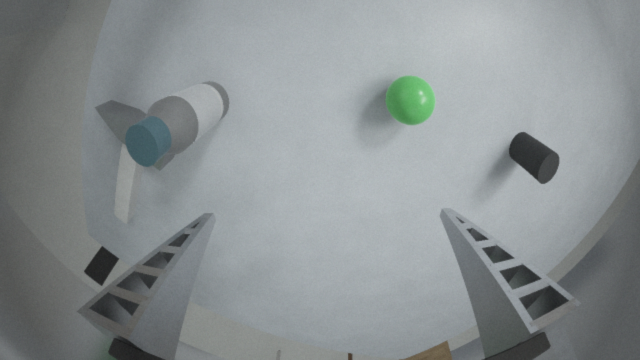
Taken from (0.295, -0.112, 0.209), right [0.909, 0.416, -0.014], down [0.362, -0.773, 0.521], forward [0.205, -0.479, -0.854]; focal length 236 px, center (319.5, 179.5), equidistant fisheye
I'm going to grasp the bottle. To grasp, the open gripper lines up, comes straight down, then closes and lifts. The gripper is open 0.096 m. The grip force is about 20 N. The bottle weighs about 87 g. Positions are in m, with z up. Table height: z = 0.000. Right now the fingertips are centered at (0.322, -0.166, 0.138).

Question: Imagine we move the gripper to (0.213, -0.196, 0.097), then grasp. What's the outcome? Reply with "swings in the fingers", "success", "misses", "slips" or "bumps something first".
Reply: success
